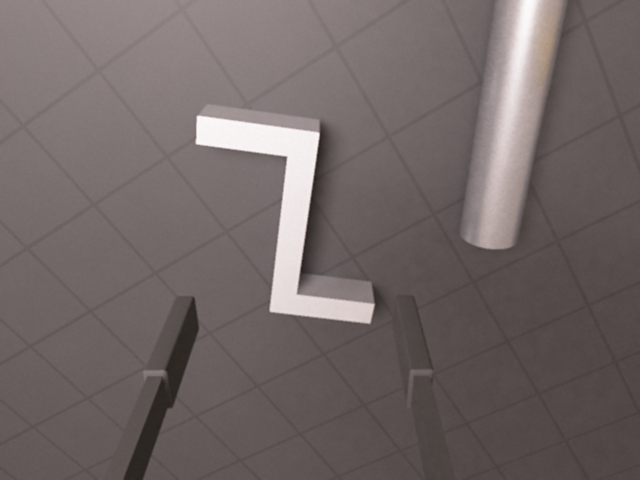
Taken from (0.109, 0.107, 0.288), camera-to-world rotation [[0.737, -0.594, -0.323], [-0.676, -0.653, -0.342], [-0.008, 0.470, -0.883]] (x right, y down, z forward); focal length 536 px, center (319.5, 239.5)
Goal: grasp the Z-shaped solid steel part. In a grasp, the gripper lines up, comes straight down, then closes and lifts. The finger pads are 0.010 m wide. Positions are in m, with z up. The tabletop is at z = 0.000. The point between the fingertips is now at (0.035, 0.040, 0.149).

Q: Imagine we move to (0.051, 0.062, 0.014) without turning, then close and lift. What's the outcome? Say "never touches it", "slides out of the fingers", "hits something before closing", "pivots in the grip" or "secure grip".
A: hits something before closing

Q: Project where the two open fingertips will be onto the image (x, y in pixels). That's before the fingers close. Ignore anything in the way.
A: (240, 115) and (360, 114)

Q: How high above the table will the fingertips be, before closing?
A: 0.014 m

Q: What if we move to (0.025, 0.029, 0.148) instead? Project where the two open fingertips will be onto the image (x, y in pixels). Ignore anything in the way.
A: (202, 346) and (390, 345)

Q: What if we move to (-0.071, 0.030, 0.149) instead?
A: (33, 478) and (193, 477)

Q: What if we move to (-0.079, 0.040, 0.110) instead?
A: (47, 400) and (184, 400)

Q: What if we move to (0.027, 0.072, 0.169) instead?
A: (72, 298) and (302, 296)

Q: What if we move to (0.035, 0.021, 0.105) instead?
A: (254, 275) and (409, 274)

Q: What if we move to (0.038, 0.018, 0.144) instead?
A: (254, 336) and (438, 336)

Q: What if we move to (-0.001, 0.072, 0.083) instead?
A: (115, 221) and (260, 220)

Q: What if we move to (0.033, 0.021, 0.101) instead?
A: (252, 273) and (404, 273)
